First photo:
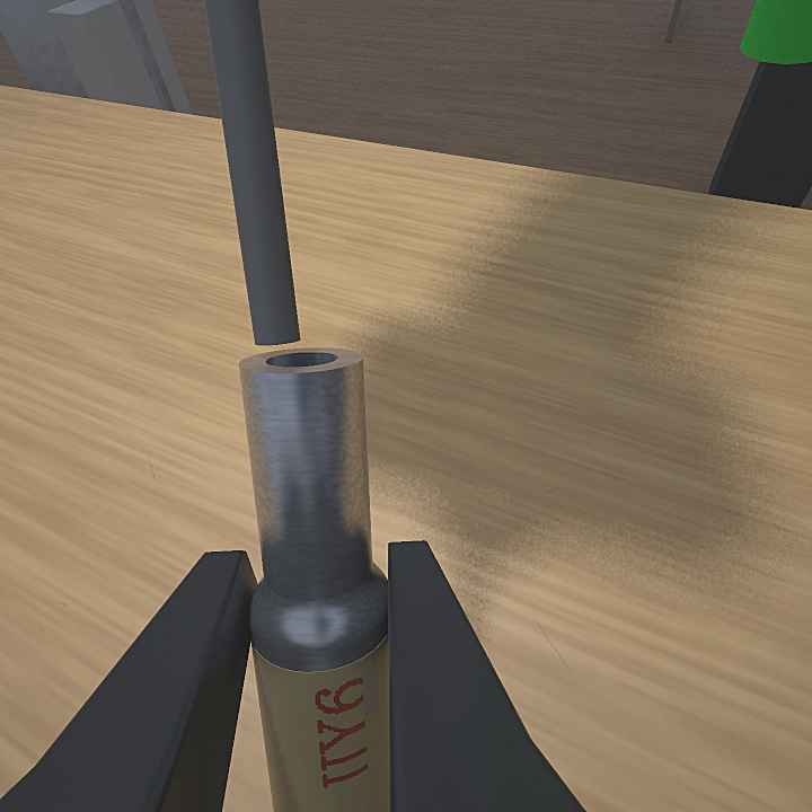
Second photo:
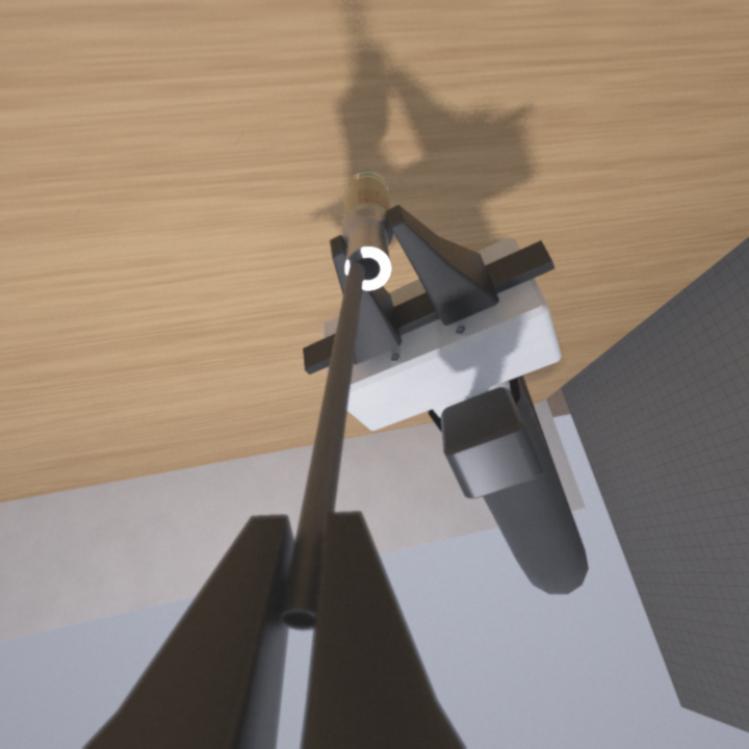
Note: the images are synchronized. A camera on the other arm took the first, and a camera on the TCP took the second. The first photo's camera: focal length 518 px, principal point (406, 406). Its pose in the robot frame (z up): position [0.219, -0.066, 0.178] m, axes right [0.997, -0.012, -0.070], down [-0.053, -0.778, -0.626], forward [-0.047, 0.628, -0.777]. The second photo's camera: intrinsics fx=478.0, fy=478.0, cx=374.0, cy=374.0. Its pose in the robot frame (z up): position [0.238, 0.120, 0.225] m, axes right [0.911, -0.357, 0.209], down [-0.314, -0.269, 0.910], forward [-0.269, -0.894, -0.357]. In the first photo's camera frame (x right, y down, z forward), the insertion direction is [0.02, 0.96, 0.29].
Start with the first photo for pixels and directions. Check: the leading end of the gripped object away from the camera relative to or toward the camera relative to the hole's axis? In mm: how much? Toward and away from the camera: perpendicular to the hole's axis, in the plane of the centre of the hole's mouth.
Away, 2.8 mm
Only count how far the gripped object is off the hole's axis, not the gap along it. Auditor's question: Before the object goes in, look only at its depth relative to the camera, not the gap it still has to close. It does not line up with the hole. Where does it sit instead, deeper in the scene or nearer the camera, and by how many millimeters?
Deeper in the scene, 2.8 mm
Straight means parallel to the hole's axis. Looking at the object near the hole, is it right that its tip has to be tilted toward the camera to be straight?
No
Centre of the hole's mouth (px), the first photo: (302, 359)
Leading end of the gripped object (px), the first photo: (277, 341)
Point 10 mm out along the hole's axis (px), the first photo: (295, 279)
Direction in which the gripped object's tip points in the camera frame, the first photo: [0.07, 0.96, 0.27]
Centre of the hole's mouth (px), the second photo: (368, 269)
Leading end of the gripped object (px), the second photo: (356, 270)
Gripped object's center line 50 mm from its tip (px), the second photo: (343, 349)
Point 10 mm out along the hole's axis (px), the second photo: (368, 281)
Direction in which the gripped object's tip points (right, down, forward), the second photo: [0.04, -0.59, 0.81]
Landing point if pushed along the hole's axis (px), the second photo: (356, 268)
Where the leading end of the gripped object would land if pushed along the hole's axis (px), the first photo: (279, 356)
